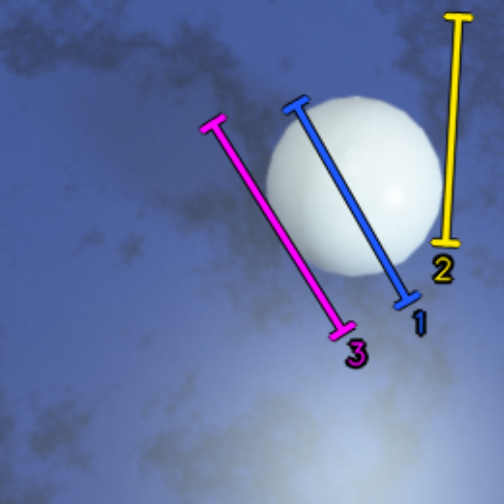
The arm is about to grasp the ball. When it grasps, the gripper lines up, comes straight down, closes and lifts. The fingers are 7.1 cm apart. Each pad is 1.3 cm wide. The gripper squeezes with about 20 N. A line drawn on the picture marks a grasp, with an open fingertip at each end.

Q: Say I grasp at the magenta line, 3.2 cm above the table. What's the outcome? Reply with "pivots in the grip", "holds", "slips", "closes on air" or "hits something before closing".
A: slips
